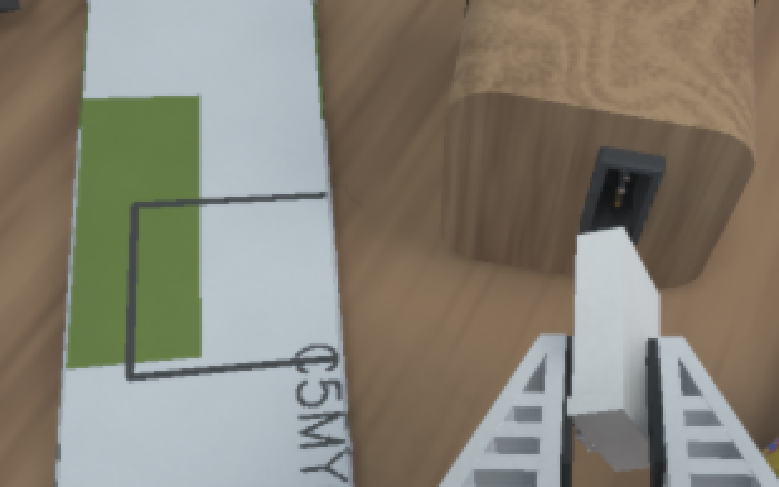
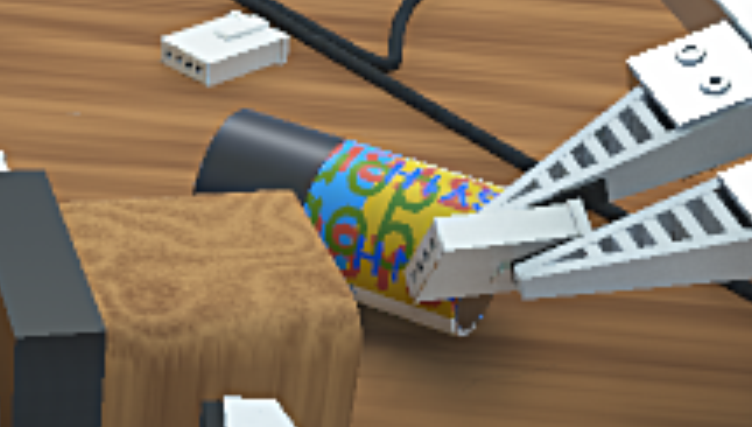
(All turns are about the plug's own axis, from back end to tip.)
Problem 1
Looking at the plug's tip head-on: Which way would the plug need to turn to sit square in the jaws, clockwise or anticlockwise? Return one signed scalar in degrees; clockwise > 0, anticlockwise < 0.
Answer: -20

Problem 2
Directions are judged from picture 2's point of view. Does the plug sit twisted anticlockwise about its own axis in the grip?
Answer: No

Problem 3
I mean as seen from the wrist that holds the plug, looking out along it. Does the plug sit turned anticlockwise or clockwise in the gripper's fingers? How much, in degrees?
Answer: Anticlockwise, 20°

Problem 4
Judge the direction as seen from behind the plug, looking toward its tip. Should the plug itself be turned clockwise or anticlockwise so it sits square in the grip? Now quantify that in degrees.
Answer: Clockwise, 20°
